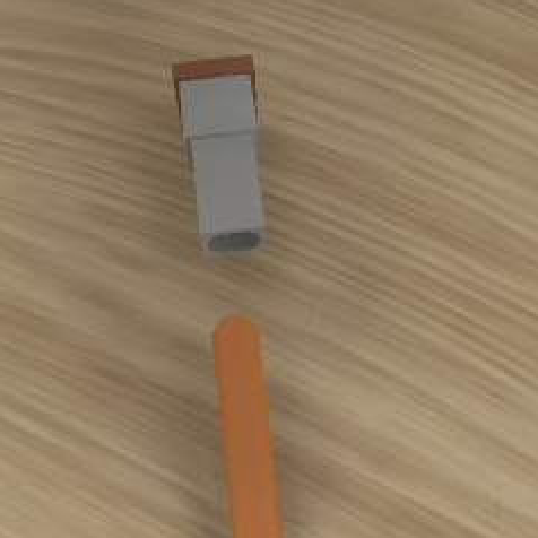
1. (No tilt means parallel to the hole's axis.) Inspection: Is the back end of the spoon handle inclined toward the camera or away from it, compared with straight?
The back end is inclined 6° away from the camera.
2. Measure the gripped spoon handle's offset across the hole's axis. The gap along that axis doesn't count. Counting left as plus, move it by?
-3 mm
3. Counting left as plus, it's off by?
3 mm
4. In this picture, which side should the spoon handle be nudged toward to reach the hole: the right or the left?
It should be nudged toward the right.
